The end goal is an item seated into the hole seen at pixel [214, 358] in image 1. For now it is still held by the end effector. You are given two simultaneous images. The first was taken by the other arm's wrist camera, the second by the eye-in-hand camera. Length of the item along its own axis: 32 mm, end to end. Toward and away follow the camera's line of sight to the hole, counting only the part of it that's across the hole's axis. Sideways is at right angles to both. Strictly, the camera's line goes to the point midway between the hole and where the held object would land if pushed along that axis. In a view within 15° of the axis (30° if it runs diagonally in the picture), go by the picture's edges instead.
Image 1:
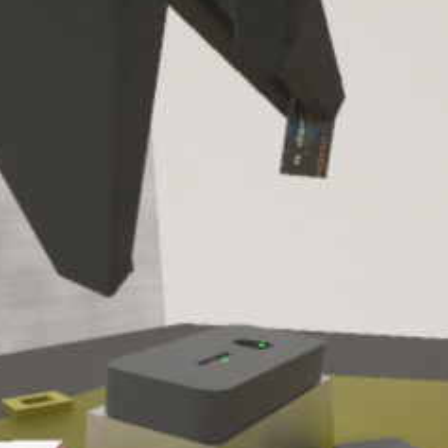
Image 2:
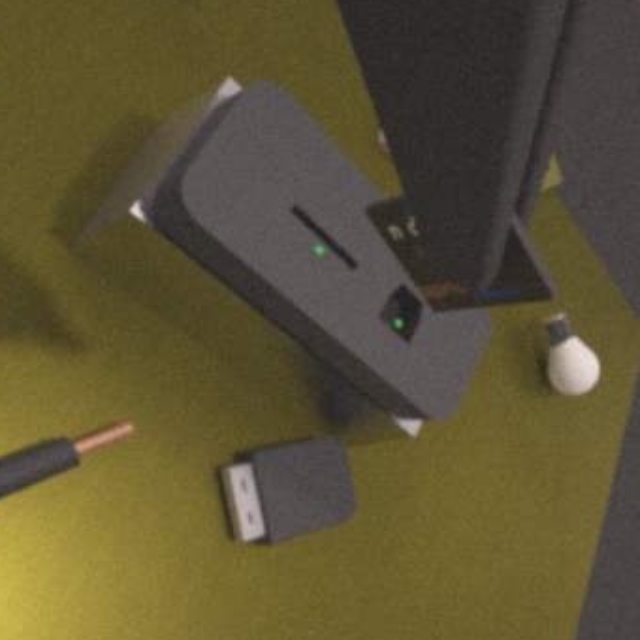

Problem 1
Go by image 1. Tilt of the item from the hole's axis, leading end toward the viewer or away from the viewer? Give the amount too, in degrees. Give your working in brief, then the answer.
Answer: If it were straight, the item would be seen about 91° from end-on
It's seen about 89° from end-on
Its rear end leans 91 - 89 = 2° toward the viewer, so its leading end points away from the viewer
Answer: 2 degrees away
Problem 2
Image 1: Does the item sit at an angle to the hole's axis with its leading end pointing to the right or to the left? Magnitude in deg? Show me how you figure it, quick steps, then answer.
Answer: Leading end at (303, 176)
10 mm back along its center line: (308, 143)
If it were straight, that would be at (307, 143)
The difference has a component of 1.1 px to the right
At about 3.24 px/mm, that's 1.1 / 3.24 = 0.3 mm
Its rear end leans asin(0.3 / 10) = 2° that way, so its leading end points to the left
Answer: 2 degrees left
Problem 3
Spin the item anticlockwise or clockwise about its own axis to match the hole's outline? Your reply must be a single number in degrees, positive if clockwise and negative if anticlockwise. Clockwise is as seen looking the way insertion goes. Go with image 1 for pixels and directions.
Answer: -12
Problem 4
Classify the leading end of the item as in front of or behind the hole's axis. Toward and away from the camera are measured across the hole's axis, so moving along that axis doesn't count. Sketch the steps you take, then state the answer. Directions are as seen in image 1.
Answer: Image 1: leading end at (303, 176), hole at (214, 358)
Image 2: leading end at (402, 260), hole at (325, 238)
Let g be the gap along the axis, d the offset away from image 1's camera, and s the offset to the right in image 1
s ≈ 23.7 mm
In image 1 it looks 59.2 mm out along the axis: 0.97 g + 0.24 d - 0.01 s = 59.2
In image 2 it looks 12.6 mm out along the axis: 0.58 g + 0.7 d - 0.42 s = 12.6
Solving: g = 67.0 mm, d = -23.3 mm
Answer: in front
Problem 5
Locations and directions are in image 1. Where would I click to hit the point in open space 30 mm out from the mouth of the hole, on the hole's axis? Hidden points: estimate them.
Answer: (222, 277)
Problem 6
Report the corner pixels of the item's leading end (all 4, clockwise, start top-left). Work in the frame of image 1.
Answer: (279, 174), (320, 178), (326, 178), (284, 174)
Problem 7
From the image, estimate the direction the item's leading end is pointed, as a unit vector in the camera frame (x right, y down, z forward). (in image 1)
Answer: [-0.12, 0.96, 0.24]
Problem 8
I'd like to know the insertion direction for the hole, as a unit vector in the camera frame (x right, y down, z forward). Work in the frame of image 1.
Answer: [-0.09, 0.97, 0.21]
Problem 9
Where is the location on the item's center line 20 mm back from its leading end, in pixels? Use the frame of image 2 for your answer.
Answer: (473, 247)
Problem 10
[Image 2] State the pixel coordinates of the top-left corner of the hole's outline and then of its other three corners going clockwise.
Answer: (295, 203), (358, 263), (354, 271), (289, 211)
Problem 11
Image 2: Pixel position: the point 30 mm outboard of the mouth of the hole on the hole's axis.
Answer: (392, 219)
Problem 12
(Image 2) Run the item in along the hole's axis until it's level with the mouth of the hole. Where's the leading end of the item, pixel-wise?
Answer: (234, 297)
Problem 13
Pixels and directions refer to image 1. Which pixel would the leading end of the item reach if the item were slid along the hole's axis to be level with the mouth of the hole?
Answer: (280, 383)
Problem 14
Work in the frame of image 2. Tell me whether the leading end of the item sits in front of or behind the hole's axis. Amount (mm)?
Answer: 32.6 mm in front
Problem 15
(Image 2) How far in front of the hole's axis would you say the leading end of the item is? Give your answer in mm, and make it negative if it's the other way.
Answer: 32.6
